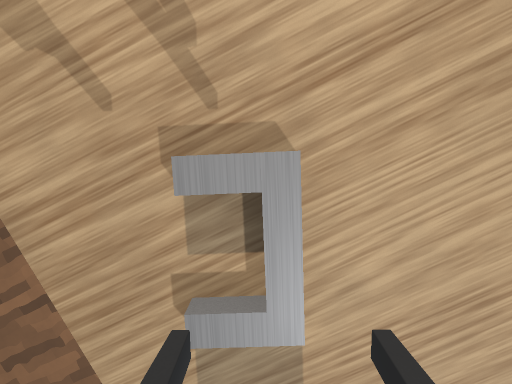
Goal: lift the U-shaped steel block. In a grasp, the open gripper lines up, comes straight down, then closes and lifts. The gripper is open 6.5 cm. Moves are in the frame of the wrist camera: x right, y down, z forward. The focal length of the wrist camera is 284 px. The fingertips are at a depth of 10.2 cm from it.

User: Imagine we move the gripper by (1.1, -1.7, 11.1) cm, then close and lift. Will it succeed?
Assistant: Yes.

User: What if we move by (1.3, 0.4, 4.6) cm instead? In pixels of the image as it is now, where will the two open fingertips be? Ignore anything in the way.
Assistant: (235, 304) and (360, 303)

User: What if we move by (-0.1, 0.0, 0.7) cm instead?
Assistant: (191, 335) and (360, 334)

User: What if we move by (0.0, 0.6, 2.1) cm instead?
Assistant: (201, 333) and (351, 333)

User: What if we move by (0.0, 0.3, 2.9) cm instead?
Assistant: (205, 316) and (345, 315)
